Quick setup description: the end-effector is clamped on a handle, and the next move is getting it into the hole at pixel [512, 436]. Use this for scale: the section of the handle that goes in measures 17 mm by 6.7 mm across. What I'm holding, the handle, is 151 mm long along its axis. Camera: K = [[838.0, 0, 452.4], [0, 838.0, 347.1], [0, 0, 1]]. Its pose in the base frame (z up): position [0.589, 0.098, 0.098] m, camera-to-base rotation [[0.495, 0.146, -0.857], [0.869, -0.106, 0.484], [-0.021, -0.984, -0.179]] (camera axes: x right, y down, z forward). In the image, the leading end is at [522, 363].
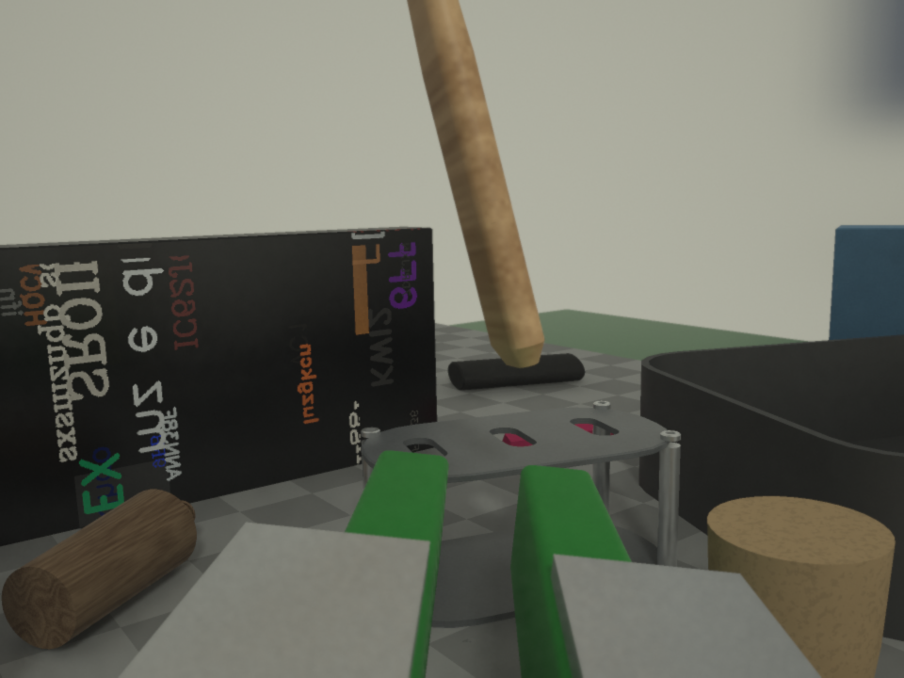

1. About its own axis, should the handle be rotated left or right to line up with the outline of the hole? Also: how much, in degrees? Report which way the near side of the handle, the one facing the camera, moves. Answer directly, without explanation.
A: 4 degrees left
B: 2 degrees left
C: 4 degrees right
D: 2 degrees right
C
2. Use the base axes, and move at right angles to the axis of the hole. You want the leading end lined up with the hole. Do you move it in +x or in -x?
-x
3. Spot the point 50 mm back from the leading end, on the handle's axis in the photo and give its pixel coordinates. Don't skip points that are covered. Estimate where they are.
[455, 95]
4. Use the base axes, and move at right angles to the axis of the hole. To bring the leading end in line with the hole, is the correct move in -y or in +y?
+y
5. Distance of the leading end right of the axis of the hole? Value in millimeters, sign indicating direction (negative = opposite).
2.2
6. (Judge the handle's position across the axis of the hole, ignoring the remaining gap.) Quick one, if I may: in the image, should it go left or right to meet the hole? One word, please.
left
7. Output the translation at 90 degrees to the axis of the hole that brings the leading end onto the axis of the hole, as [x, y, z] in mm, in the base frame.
[-46.7, 28.6, 0.0]
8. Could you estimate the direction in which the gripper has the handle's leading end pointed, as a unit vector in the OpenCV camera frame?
[0.25, 0.96, 0.13]
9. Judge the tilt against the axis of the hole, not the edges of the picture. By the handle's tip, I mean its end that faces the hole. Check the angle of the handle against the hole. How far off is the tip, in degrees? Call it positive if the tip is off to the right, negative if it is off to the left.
+13°
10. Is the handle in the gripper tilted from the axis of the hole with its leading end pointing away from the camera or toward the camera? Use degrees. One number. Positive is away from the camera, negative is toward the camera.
-2
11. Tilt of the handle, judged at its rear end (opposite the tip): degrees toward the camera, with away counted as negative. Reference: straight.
-2°
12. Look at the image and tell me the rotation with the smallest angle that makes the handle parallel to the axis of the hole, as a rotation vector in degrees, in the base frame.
[-10, 9, 0]
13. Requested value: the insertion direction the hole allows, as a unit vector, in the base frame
[0.00, 0.00, -1.00]
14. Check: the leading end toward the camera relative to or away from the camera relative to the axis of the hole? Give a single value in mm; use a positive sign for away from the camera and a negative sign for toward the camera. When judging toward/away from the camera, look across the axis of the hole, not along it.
-54.7
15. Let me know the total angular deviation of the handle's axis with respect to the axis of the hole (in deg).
14 degrees
